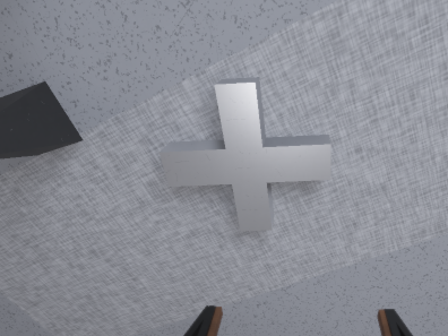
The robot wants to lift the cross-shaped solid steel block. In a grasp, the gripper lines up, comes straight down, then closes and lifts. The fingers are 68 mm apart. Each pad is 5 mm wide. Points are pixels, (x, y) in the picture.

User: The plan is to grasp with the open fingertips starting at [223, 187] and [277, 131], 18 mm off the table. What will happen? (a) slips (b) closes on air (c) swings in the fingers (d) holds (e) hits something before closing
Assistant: d
